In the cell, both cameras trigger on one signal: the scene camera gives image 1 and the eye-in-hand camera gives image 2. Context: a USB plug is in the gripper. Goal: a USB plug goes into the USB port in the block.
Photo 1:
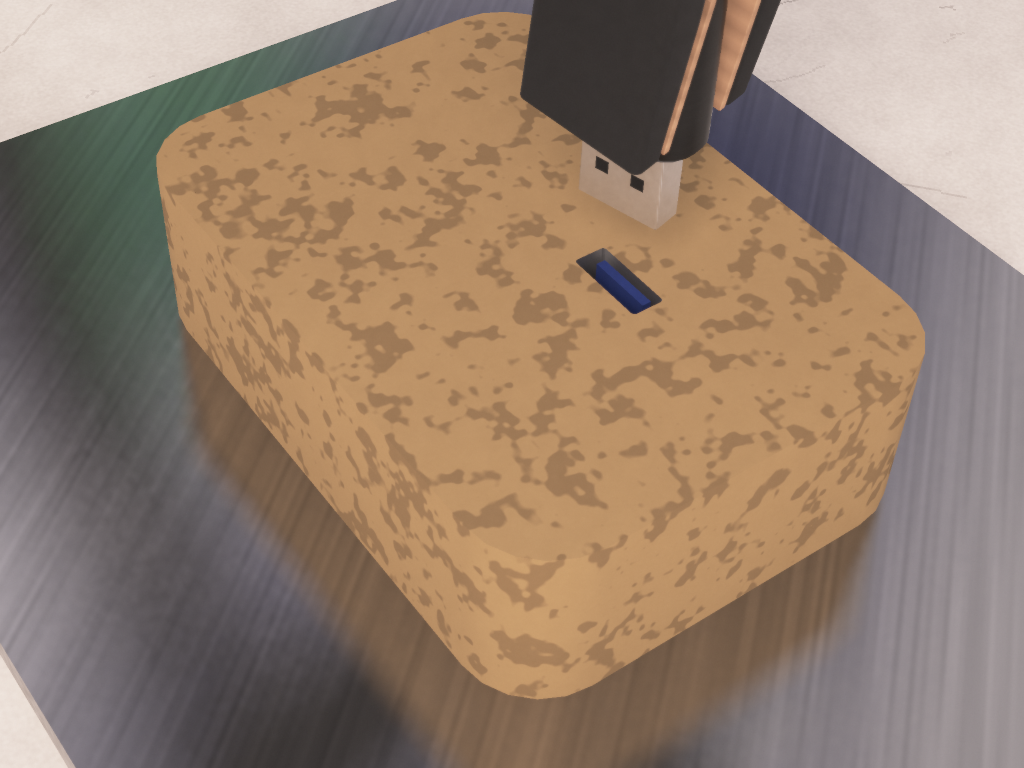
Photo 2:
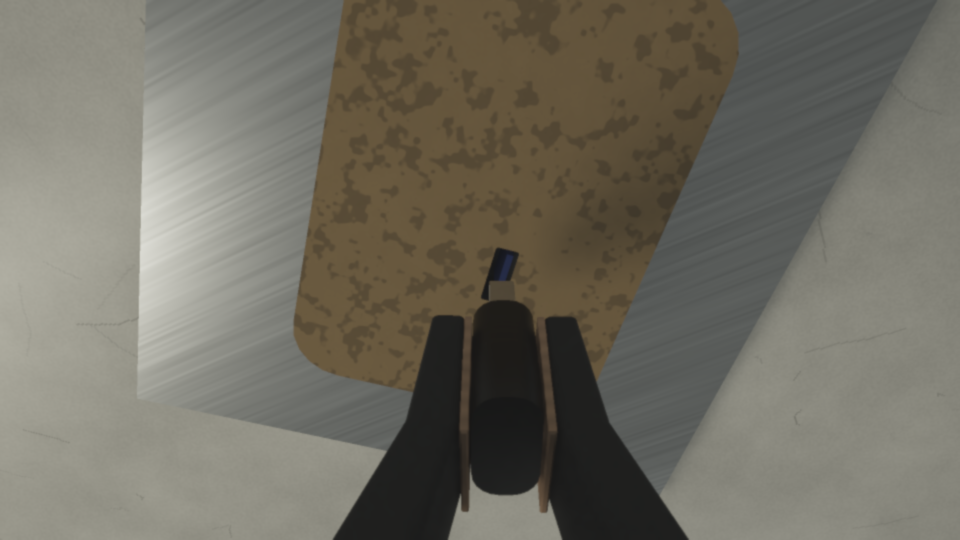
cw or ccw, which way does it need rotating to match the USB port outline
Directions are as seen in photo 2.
cw

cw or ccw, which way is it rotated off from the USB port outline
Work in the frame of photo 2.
ccw
